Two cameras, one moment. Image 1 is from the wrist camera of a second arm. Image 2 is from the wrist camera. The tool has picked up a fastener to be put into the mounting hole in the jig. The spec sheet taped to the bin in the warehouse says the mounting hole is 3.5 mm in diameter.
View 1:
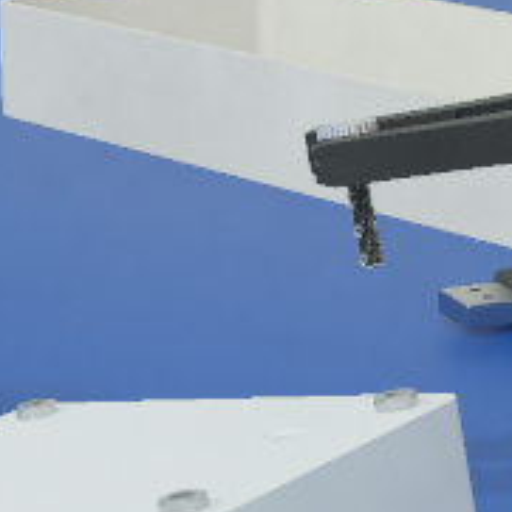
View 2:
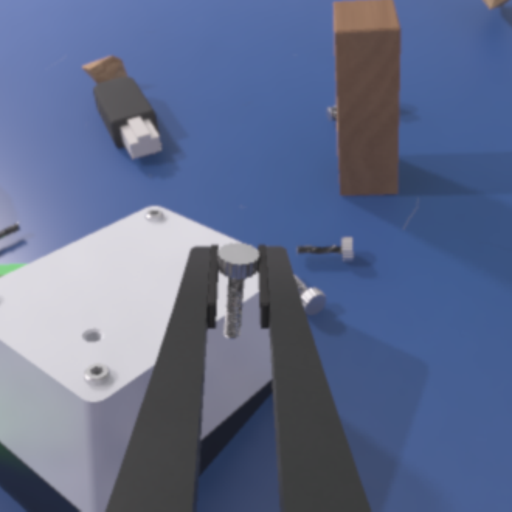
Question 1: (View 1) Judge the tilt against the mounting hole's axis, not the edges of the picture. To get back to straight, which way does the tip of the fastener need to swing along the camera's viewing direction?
Away from the camera
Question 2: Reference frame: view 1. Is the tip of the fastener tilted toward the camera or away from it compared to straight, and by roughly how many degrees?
Toward the camera, 2.0°
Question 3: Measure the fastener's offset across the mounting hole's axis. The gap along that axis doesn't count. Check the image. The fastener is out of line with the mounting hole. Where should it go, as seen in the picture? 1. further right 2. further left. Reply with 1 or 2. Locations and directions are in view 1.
2
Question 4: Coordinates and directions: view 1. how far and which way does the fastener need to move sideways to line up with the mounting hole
12.7 mm left
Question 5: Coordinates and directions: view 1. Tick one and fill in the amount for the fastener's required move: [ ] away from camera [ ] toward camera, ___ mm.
Toward camera, 28.4 mm
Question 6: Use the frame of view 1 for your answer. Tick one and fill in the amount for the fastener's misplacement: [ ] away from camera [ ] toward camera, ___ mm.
Away from camera, 28.4 mm
